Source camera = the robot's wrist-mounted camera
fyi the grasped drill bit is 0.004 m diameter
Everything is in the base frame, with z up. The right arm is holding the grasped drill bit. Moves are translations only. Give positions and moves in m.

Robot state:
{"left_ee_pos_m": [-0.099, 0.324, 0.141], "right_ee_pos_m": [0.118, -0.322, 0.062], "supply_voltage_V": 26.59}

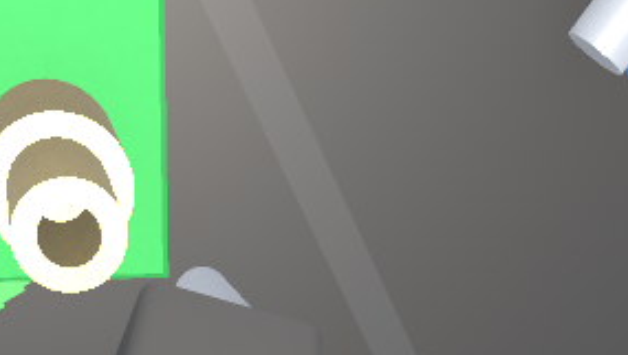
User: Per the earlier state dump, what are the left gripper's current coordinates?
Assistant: [-0.099, 0.324, 0.141]
